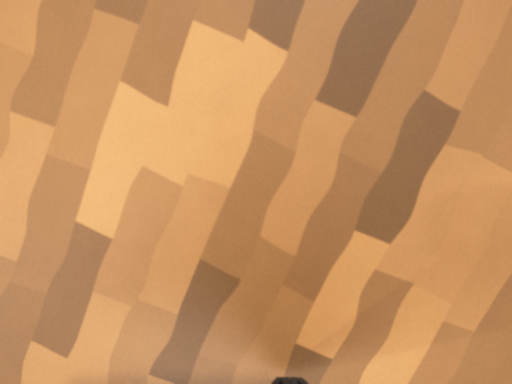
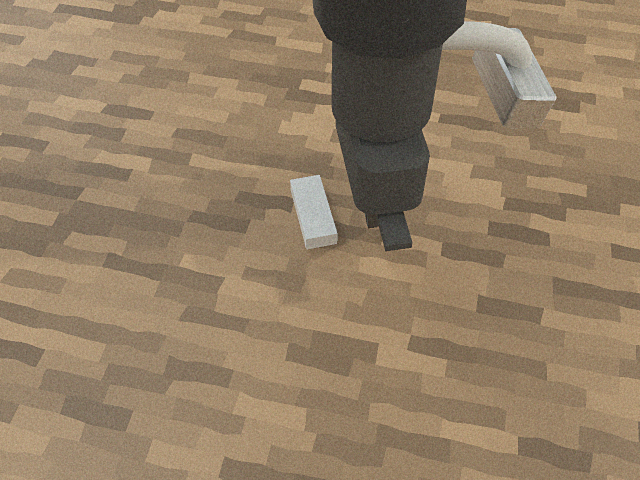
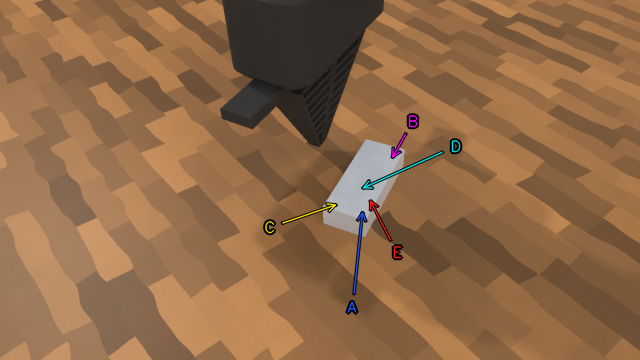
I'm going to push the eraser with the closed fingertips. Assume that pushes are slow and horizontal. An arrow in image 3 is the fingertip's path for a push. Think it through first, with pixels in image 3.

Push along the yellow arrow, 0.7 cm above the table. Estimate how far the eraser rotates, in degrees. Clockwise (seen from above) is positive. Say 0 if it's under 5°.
Center of mass: [365, 185]
Path: [282, 223] to [335, 204]
Looking along the push, its line passes 0.7 cm right of the center of mass.
Pushing on the right turns it counterclockwise.
Answer: -12
